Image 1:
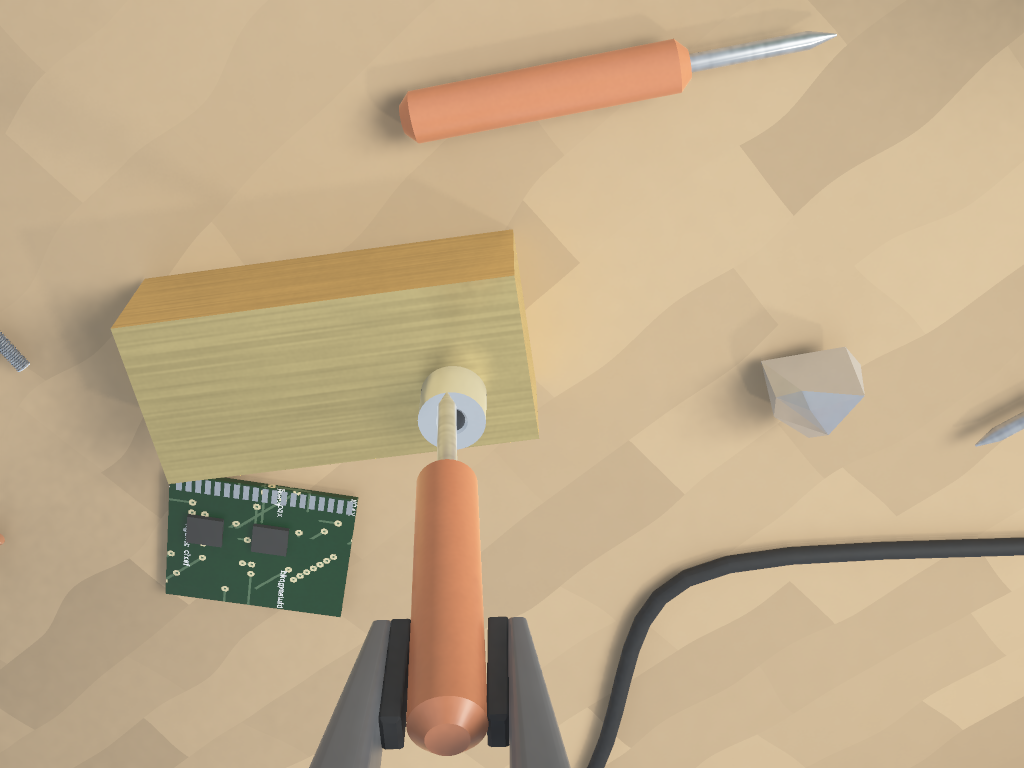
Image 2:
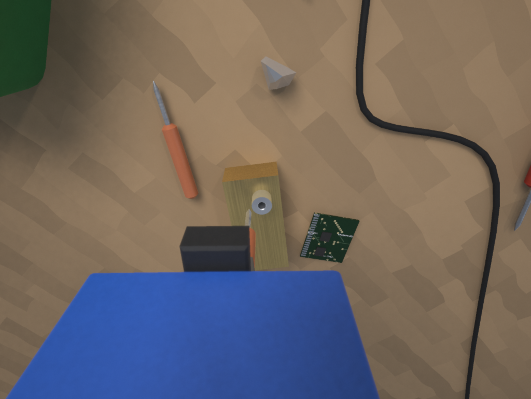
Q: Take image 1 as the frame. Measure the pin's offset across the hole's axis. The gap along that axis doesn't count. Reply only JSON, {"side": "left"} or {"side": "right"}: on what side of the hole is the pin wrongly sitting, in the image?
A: {"side": "left"}
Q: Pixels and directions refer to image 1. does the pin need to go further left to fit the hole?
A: no
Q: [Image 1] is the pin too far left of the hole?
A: yes
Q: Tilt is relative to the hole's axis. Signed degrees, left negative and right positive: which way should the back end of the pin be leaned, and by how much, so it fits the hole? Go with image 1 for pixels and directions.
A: -2°
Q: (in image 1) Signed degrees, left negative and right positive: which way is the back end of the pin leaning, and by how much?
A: +2°
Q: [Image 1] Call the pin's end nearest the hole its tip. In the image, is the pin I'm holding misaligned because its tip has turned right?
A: No
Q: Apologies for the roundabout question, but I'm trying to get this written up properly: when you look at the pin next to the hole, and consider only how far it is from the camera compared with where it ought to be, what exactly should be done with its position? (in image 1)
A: Move it farther from the camera
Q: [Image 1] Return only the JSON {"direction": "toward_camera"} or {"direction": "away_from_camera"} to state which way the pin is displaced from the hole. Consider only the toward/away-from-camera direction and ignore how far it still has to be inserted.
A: {"direction": "toward_camera"}
